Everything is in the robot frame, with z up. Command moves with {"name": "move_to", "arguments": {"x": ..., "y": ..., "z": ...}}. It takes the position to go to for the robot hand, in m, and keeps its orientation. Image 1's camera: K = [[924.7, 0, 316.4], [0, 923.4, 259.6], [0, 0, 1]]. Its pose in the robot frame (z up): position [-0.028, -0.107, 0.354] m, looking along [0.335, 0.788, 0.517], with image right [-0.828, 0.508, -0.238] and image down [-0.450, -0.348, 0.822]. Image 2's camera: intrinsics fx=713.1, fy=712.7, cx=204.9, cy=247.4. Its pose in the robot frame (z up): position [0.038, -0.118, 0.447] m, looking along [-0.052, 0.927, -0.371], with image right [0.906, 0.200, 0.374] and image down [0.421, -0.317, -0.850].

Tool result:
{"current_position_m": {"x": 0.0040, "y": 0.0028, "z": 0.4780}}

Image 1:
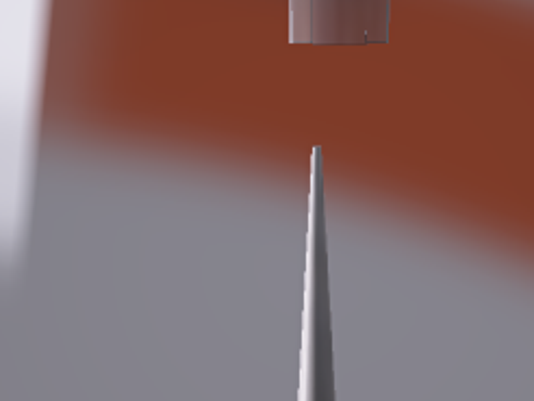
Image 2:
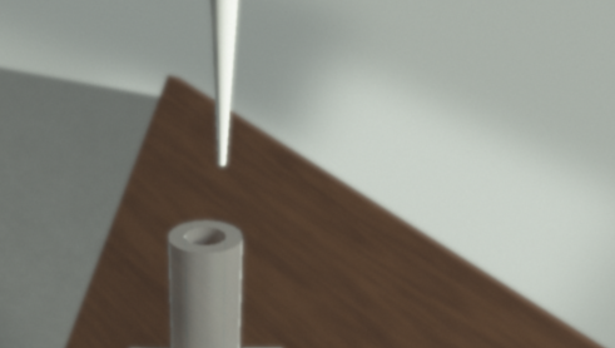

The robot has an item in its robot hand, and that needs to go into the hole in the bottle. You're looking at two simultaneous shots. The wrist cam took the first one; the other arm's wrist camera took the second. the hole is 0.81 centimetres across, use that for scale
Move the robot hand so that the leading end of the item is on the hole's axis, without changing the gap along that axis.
{"name": "move_to", "arguments": {"x": 0.0009, "y": 0.0037, "z": 0.4769}}
